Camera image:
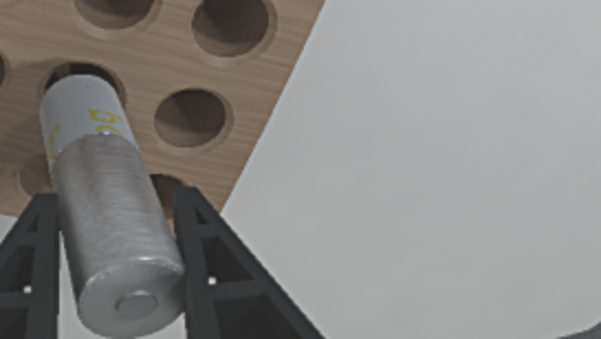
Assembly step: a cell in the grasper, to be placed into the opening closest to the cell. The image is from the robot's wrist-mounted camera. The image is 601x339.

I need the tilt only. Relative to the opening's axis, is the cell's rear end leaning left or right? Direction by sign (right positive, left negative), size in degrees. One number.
+9

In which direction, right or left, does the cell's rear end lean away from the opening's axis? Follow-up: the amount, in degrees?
9 deg right

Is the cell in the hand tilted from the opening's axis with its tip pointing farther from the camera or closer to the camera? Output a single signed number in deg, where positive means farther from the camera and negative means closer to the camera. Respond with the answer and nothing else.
+6

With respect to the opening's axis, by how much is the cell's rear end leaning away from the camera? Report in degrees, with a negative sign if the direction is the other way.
-6

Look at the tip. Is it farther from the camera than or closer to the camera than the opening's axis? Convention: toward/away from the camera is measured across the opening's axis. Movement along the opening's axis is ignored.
closer

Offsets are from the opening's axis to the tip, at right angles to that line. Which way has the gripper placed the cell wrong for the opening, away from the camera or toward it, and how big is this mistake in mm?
Toward the camera, 5 mm.

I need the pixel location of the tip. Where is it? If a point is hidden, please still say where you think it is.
(79, 109)

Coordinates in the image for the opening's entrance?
(81, 99)

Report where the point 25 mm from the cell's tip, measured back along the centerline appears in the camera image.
(94, 162)

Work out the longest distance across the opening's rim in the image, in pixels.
76

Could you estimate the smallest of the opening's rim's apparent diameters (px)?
62

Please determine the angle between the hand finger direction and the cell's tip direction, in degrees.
10

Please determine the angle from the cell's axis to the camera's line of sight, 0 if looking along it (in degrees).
31

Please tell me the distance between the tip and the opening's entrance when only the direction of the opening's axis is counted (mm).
12

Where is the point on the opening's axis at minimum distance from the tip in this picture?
(80, 124)

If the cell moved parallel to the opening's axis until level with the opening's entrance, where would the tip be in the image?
(80, 84)

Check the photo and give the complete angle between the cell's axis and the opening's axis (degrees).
10
